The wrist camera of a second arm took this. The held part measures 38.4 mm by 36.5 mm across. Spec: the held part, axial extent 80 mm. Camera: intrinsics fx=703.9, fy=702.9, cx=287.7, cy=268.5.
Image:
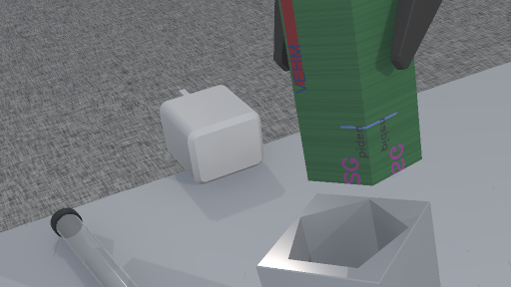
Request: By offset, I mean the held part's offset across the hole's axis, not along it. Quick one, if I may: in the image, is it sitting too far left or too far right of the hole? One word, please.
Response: right
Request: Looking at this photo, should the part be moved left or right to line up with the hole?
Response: It should be moved left.
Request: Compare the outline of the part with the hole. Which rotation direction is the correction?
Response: Counterclockwise
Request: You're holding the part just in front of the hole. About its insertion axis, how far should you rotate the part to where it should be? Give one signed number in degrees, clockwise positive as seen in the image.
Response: -2°
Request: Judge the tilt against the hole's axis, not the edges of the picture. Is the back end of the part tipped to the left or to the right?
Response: right
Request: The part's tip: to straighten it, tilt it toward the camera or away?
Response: Away, by 6°.
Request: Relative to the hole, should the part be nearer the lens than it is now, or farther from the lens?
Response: Nearer
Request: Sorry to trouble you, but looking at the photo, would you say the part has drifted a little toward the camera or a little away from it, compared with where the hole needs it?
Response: away
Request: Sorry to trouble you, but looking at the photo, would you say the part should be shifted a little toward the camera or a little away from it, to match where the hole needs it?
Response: toward
